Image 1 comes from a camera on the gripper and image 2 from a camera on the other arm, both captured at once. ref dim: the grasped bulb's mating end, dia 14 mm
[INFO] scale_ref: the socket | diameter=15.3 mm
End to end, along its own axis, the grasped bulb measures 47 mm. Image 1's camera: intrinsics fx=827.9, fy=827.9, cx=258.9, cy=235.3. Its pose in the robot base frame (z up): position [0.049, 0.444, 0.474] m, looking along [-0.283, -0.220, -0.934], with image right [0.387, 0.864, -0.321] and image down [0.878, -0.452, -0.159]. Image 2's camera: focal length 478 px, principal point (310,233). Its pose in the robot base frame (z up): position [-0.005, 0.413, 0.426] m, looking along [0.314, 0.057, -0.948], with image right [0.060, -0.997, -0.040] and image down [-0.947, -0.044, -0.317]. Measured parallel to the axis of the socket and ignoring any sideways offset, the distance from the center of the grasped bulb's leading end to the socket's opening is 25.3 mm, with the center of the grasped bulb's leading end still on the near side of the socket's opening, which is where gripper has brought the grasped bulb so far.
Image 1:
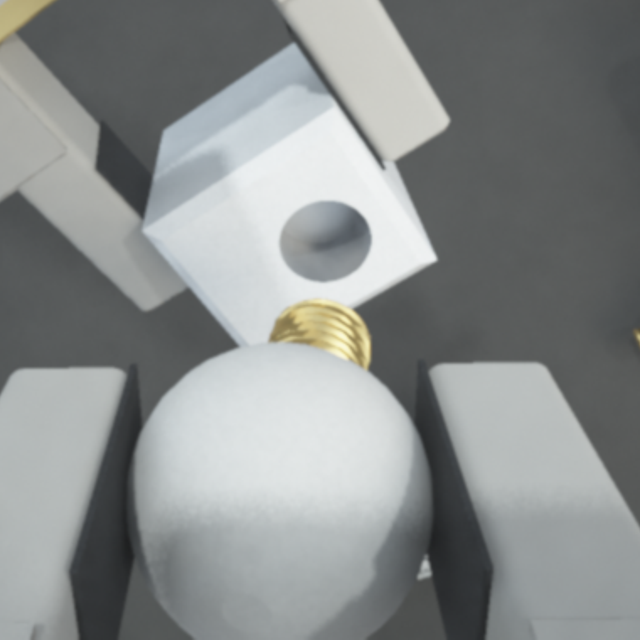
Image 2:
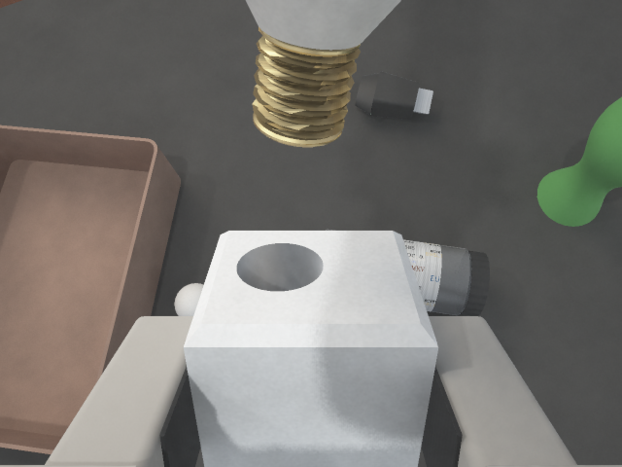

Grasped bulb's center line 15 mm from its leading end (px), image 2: (312,20)
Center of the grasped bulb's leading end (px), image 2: (297,124)
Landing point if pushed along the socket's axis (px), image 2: (299,265)

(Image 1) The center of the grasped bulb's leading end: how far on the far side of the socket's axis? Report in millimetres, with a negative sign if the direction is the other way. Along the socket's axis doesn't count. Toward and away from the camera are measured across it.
1.2

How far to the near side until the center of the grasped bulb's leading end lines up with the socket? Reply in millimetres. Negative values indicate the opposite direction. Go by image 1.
1.2
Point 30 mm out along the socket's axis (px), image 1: (347,349)
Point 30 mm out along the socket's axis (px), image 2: (273,92)
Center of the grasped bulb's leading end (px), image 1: (321,341)
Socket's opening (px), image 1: (325,242)
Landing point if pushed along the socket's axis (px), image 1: (307,252)
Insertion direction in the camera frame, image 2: [0.00, 0.87, 0.50]

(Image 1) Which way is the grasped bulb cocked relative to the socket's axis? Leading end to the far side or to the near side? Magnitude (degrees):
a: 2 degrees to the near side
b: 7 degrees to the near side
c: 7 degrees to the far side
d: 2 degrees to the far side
c
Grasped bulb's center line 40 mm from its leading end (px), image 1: (263,551)

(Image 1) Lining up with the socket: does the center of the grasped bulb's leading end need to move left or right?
Right
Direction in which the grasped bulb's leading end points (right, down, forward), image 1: [0.20, -0.38, 0.90]
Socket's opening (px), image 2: (280,265)

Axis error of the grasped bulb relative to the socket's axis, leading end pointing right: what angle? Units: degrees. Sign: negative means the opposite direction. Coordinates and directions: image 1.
12

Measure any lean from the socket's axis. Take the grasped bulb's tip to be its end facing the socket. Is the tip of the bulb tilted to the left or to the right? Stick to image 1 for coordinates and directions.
The tip is tilted to the right.
